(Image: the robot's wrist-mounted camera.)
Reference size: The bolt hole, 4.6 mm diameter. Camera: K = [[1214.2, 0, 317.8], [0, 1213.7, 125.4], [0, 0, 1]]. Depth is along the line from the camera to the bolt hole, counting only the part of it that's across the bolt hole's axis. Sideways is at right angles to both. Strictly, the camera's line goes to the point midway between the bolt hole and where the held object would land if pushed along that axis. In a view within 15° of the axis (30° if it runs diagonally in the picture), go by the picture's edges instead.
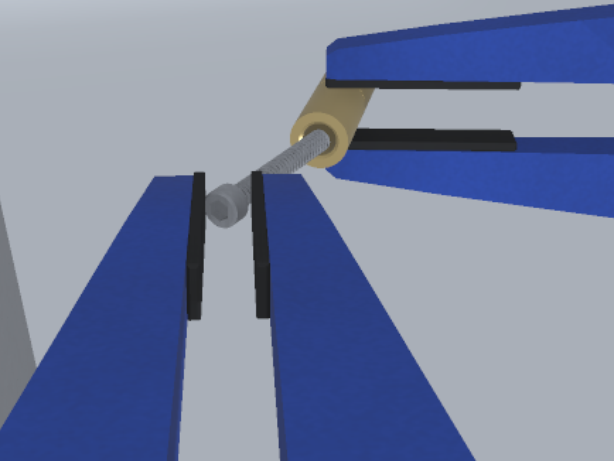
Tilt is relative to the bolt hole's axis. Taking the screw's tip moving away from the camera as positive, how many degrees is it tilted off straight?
-11°
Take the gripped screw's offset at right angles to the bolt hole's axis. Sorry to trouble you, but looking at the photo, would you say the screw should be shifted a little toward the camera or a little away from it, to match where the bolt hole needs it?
away
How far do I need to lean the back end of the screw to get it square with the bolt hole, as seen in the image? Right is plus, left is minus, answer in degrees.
16°
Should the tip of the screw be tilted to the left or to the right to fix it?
The tip should be tilted to the left.
